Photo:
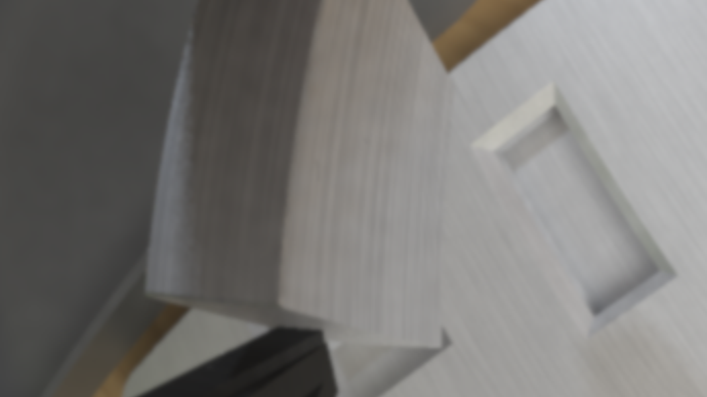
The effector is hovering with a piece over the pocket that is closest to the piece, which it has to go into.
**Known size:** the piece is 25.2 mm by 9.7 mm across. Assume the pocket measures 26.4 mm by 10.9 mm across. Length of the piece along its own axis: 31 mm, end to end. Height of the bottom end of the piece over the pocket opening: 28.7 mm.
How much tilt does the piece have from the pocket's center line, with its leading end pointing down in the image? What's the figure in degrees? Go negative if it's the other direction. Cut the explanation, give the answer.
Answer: 12
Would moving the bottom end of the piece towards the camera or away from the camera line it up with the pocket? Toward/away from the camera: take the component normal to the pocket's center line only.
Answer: Towards
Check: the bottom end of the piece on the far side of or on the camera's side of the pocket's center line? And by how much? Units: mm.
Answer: 6 mm to the far side
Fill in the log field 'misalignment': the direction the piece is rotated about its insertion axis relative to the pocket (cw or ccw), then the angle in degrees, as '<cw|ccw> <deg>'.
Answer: cw 32
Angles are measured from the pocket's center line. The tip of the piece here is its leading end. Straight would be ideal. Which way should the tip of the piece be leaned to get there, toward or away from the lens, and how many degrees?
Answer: Toward the lens, 14°
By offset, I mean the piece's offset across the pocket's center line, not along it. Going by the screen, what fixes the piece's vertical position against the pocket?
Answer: Bring it higher
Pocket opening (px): x=566, y=208
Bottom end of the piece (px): x=397, y=211
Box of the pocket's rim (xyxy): [487, 101, 656, 318]
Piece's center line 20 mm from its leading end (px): x=311, y=141
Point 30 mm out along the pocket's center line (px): x=445, y=187
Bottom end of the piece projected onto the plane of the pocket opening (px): x=523, y=224
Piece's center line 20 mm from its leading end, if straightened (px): x=249, y=191
